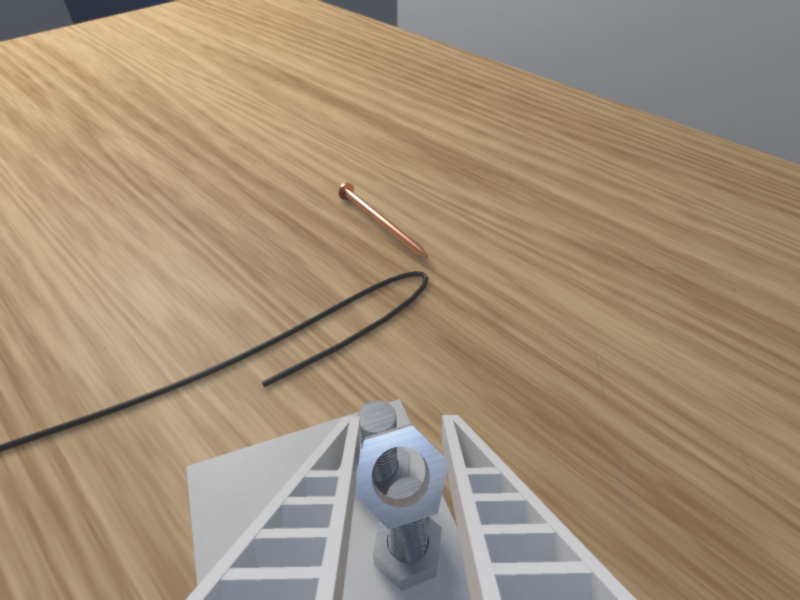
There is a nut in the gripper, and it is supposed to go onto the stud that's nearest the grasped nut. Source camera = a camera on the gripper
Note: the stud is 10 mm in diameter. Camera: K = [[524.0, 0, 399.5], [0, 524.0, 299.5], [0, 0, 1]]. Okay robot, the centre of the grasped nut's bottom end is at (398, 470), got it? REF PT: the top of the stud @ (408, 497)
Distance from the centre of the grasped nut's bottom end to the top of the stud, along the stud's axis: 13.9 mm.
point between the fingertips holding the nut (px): (401, 430)
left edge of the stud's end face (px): (386, 497)
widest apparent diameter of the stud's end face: 44 px
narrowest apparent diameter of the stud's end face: 43 px
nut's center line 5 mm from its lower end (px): (399, 474)
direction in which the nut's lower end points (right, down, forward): [-0.05, 0.19, 0.98]
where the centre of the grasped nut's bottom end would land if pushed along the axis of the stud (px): (398, 501)
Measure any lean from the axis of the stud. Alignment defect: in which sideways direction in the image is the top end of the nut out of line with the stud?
Right
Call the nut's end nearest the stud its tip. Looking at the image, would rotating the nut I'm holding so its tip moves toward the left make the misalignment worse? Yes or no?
Yes
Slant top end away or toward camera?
away
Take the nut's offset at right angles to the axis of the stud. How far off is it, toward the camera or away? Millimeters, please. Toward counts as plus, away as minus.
+0.9 mm
